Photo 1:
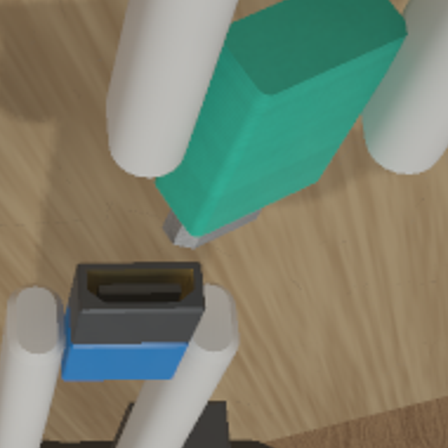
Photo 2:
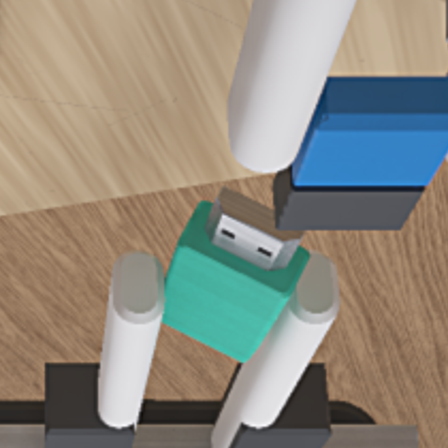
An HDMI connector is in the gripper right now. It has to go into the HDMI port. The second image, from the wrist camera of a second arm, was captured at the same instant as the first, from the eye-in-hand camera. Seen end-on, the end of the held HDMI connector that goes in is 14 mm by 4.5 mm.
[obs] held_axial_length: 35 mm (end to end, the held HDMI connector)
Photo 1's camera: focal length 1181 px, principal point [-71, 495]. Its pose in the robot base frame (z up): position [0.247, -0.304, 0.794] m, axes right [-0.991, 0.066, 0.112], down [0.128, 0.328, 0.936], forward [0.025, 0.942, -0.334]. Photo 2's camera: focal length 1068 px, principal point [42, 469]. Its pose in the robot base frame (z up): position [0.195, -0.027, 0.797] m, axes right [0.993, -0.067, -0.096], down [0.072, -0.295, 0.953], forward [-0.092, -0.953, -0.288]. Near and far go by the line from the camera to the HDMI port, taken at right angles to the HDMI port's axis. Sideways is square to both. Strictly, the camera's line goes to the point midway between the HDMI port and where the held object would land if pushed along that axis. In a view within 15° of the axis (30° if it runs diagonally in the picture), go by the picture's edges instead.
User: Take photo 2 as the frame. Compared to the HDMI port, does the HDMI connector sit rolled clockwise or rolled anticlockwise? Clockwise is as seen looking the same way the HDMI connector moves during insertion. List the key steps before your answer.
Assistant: Across its leading end, its midline runs from [216, 195] to [302, 237]
Matched to the HDMI port, that would run from [212, 215] to [306, 217]
So it's rolled about 28° anticlockwise
Final answer: anticlockwise

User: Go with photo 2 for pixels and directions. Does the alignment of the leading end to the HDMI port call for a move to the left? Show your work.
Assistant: Leading end at [259, 216], HDMI port at [335, 207]
Gap along the axis ≈ 9.3 mm
Pushed straight in, it lands at [272, 180]
Its miss has a component of 68.5 px to the left
Scale that way ≈ 7.3 px/mm
Offset = 68.5 / 7.3 = 9.4 mm
Final answer: no

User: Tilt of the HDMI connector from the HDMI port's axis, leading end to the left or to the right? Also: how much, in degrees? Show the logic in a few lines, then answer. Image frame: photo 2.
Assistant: Leading end at [259, 216]
30 mm back along its center line: [216, 306]
If it were straight, that would be at [226, 308]
The difference has a component of 10.0 px to the left
At about 5.78 px/mm, that's 10.0 / 5.78 = 1.7 mm
Its tail end leans asin(1.7 / 30) = 3° that way, so its leading end points to the right
Final answer: 3° right

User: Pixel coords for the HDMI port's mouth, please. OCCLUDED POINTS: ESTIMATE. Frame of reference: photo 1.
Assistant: [141, 285]

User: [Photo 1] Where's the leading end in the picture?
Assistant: [215, 221]

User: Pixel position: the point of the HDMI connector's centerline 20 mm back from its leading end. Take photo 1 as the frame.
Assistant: [265, 125]

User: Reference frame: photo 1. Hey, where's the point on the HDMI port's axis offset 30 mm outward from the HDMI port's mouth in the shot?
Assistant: [186, 156]

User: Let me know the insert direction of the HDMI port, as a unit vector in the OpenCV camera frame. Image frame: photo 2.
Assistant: [0.00, -0.31, -0.95]

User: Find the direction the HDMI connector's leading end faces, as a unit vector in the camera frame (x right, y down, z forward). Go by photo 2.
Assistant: [0.06, -0.30, -0.95]

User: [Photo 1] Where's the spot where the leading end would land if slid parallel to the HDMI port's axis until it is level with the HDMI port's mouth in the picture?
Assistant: [199, 257]

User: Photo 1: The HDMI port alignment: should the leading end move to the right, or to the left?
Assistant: left

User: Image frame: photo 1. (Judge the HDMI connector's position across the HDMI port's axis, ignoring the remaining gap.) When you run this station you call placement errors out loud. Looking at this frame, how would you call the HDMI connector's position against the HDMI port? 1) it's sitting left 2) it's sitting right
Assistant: 2

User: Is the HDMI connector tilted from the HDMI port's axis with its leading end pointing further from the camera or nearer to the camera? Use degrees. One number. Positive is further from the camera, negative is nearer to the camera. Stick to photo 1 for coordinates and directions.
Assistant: -2

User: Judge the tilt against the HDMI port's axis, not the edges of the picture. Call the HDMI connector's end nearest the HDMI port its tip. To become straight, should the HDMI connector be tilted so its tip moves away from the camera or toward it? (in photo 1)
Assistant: It should be tilted so its tip moves away from the camera.
